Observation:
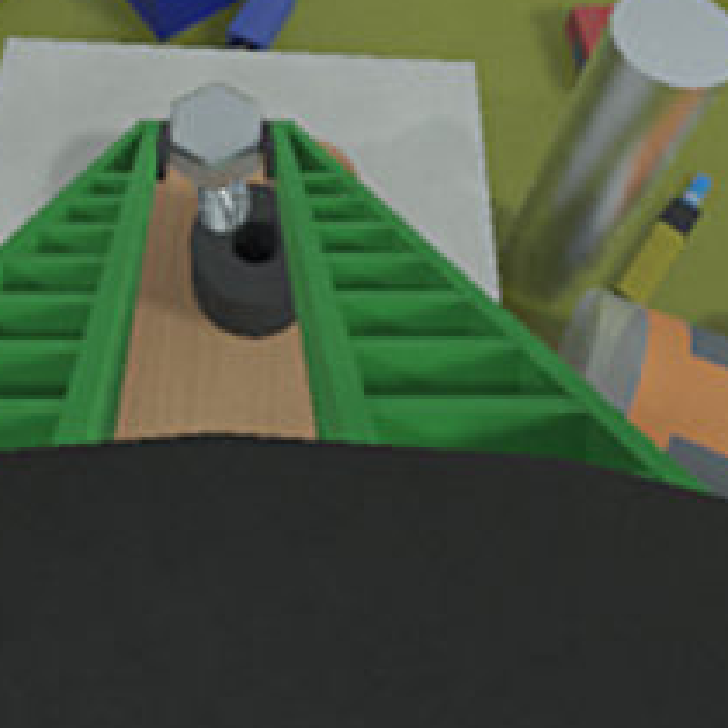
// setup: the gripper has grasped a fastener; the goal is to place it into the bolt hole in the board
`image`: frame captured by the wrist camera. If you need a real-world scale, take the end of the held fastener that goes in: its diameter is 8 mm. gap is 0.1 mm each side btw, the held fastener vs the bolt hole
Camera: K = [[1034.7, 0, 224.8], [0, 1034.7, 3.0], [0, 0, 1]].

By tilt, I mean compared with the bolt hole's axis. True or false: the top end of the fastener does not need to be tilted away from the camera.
False
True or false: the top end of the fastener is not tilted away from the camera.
True
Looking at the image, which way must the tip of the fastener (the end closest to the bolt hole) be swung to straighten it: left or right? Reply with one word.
left
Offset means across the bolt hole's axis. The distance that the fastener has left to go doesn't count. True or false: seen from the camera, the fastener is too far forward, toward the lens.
True
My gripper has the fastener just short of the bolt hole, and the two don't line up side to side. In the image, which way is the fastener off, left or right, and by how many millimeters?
Left, 5.5 mm
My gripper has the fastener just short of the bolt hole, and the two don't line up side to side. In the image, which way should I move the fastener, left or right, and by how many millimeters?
Right, 5.5 mm
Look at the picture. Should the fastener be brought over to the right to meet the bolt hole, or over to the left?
right
